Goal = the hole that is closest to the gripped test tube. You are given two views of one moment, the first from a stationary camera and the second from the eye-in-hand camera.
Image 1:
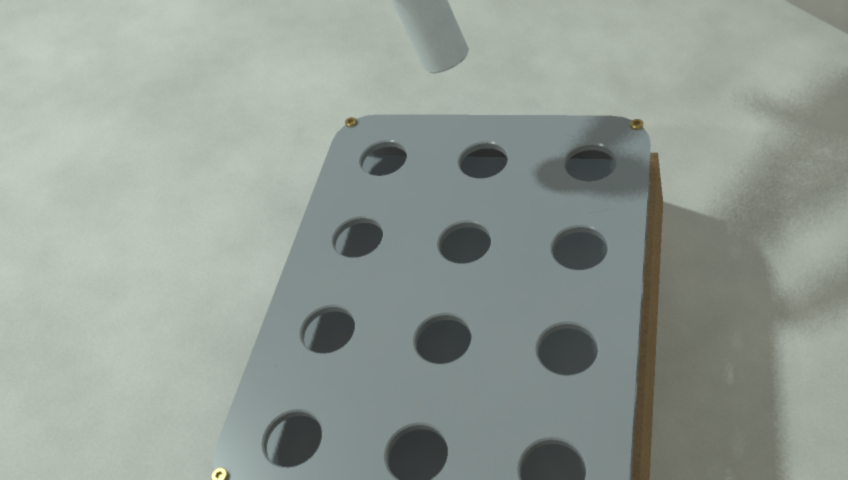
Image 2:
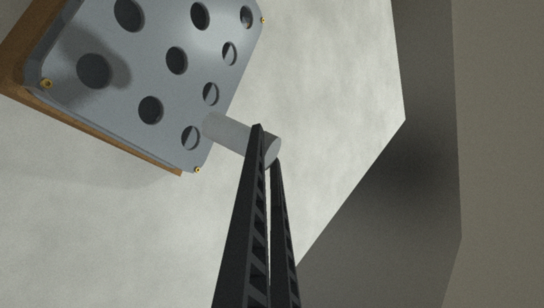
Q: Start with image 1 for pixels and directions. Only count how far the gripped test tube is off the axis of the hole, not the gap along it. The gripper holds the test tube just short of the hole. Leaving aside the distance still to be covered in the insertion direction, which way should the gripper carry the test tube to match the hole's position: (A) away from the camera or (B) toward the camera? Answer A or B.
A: B

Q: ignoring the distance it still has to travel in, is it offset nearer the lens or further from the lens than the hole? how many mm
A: further from the lens, 2.8 mm

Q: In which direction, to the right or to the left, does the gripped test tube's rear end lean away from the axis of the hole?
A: left

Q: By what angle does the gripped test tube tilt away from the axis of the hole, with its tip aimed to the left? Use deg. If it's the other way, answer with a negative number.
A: -12

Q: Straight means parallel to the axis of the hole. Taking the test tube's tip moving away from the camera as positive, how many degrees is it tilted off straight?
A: -15°

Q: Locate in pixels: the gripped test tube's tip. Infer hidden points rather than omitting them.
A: (447, 60)

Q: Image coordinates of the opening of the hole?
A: (483, 159)

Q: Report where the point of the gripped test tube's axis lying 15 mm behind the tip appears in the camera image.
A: (429, 22)

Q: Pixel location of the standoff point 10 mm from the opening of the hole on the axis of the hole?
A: (479, 140)

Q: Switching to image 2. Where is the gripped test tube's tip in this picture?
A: (209, 123)

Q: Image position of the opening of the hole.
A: (151, 110)

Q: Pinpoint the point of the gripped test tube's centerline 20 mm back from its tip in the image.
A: (237, 137)

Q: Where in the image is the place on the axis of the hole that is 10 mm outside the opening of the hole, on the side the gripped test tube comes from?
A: (161, 111)

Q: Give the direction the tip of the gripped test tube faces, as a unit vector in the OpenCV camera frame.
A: [-0.86, -0.42, 0.30]

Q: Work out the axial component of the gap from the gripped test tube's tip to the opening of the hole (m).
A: 0.0468

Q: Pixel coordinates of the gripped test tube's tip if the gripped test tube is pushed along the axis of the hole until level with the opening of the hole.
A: (158, 116)

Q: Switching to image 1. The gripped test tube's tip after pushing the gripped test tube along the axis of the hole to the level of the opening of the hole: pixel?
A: (467, 157)

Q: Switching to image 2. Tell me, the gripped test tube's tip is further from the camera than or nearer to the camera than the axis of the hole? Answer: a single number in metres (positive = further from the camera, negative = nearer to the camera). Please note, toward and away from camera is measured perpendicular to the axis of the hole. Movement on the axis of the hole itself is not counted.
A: 0.0053

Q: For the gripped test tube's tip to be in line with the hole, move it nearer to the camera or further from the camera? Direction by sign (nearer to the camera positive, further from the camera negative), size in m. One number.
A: 0.0053
